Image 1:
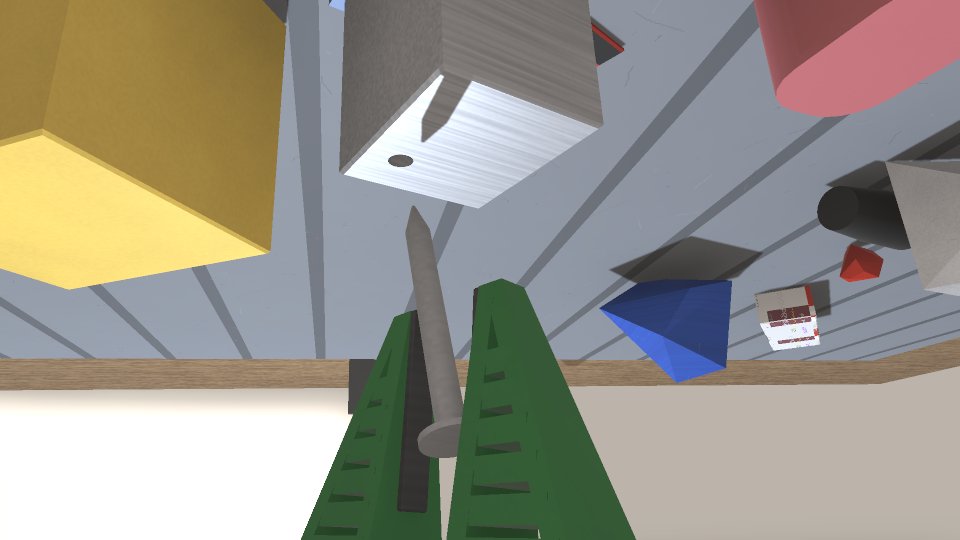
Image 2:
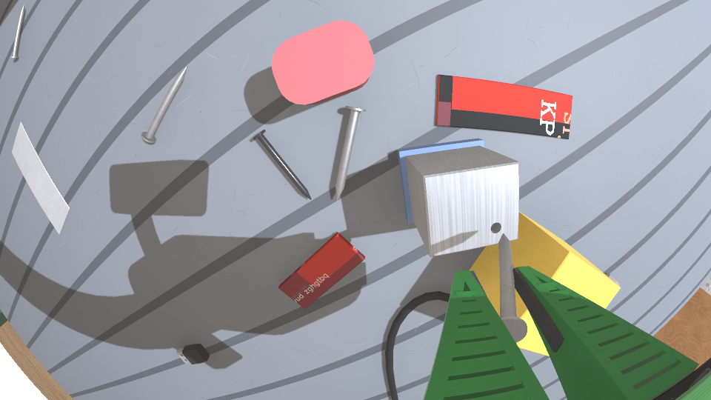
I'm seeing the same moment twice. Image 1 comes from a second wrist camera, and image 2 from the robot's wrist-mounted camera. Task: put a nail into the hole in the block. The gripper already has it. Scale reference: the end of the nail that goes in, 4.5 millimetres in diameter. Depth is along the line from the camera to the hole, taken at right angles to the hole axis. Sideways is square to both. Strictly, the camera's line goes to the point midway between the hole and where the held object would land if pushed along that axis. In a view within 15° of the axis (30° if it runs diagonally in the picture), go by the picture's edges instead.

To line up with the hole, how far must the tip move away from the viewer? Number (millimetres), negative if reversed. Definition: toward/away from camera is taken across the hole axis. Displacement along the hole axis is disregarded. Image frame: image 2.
2.3
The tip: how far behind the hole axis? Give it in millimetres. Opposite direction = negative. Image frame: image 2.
-2.3
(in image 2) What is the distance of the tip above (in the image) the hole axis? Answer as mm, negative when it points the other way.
0.3
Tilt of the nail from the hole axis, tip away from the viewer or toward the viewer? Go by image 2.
away
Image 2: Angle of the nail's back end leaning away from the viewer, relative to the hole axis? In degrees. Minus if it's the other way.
-11.4
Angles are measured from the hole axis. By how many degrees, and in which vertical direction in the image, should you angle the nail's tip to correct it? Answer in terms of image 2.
19.6° down
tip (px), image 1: (413, 206)
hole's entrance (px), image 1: (400, 160)
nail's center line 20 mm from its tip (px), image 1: (427, 288)
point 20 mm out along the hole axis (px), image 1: (400, 259)
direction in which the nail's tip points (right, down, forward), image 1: [-0.18, -0.74, 0.64]
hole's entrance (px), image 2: (496, 228)
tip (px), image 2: (503, 234)
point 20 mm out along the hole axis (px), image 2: (518, 250)
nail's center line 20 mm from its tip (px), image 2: (506, 266)
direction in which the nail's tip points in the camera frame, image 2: [0.36, -0.42, 0.83]
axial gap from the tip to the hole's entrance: 9.7 mm
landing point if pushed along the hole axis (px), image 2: (493, 224)
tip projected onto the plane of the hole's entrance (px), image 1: (412, 160)
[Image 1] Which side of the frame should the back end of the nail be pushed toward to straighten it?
Left
